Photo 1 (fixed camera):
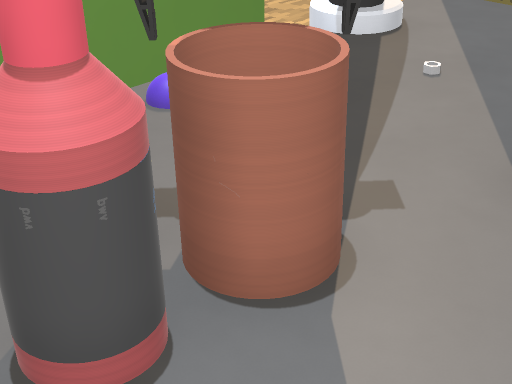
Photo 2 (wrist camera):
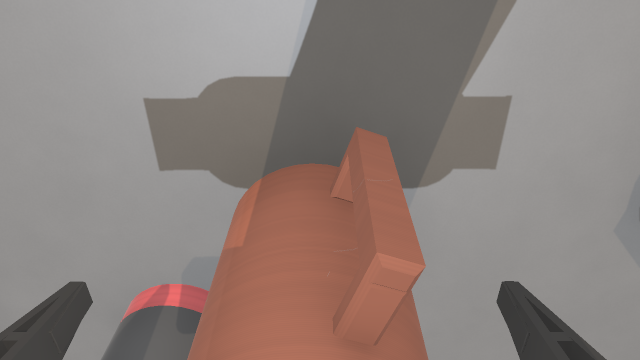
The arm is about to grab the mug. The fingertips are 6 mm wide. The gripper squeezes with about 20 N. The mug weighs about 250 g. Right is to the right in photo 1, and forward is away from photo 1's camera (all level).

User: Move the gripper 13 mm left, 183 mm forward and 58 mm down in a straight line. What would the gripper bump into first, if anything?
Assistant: Nothing
